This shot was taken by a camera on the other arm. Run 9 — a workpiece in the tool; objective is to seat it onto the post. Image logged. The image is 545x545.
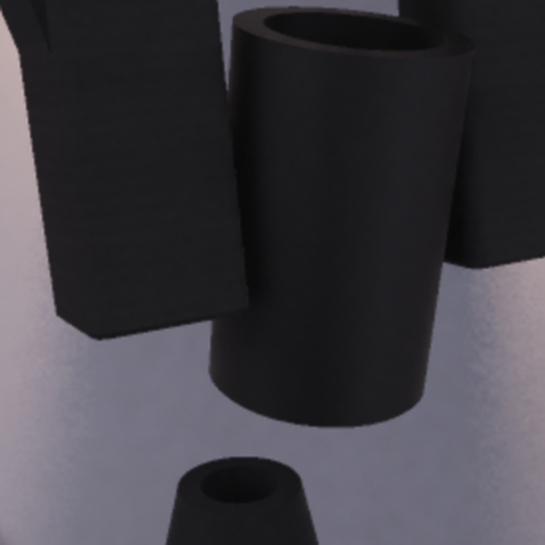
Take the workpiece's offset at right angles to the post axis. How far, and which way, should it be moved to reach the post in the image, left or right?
5.9 mm left
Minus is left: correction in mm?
-5.9 mm
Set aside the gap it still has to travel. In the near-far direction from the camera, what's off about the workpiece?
It's too far from the camera.
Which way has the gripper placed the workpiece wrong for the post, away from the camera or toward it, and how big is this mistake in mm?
Away from the camera, 3.8 mm.
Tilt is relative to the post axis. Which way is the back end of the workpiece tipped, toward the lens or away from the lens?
Toward the lens
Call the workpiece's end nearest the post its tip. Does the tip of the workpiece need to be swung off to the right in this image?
Yes.
